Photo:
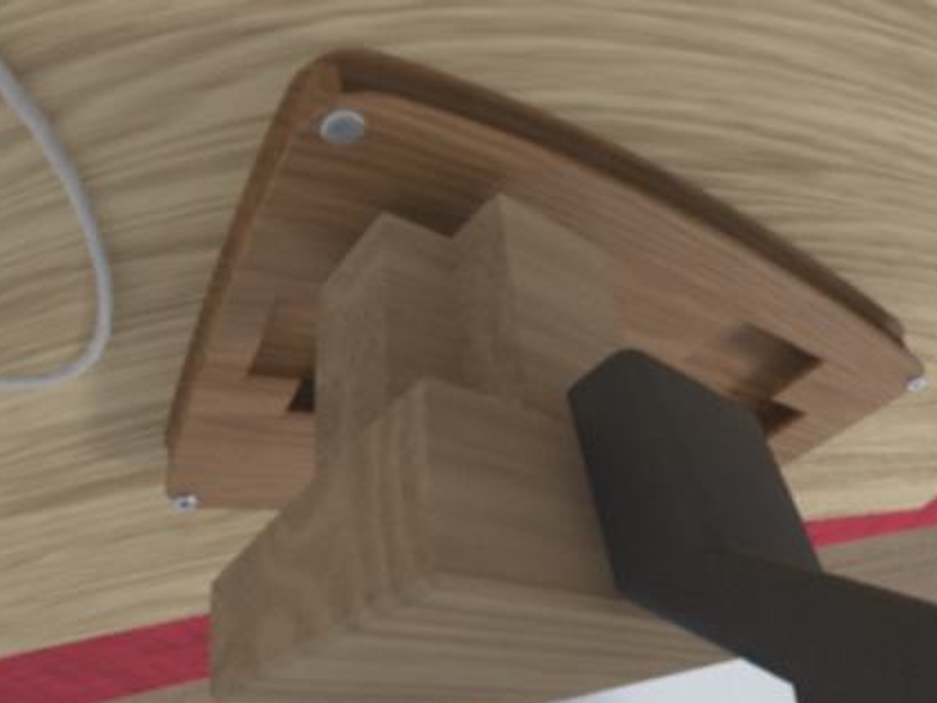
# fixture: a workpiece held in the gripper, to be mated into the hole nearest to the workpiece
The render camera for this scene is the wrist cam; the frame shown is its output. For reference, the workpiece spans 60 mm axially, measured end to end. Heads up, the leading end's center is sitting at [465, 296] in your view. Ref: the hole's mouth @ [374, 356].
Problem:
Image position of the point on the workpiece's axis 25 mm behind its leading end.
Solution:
[478, 430]

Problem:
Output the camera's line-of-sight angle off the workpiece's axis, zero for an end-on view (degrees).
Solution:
50

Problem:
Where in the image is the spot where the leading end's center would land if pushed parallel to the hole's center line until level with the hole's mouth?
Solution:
[455, 260]

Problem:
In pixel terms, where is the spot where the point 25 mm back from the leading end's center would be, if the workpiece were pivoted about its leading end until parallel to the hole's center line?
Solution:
[499, 424]

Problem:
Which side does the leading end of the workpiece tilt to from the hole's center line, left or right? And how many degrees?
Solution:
7° right

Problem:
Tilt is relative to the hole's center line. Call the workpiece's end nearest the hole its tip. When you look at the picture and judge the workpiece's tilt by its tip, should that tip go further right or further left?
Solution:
The tip should go further left.

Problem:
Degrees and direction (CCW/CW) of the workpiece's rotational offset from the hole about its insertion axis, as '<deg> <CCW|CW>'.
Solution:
6 CW

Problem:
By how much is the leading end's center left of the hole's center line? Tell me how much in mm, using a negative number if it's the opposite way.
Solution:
-17

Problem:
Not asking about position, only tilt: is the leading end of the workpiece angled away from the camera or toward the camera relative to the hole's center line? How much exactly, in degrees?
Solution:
2° toward

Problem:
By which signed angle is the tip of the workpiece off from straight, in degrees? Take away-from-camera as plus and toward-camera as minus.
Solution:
-2°

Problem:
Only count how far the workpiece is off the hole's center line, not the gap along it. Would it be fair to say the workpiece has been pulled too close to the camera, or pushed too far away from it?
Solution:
pulled

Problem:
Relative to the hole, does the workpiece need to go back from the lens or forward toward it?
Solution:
Back from the lens, 21 mm.

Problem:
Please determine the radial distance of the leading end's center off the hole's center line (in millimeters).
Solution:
27
